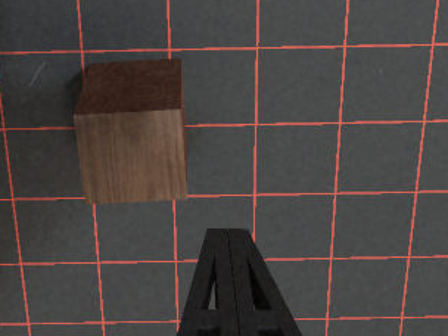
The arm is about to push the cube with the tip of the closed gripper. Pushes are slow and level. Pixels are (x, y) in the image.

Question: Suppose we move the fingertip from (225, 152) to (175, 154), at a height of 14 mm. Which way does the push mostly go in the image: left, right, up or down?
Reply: left

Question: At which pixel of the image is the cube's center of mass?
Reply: (136, 127)

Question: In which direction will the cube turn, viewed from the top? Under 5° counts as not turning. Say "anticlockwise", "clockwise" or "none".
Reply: clockwise
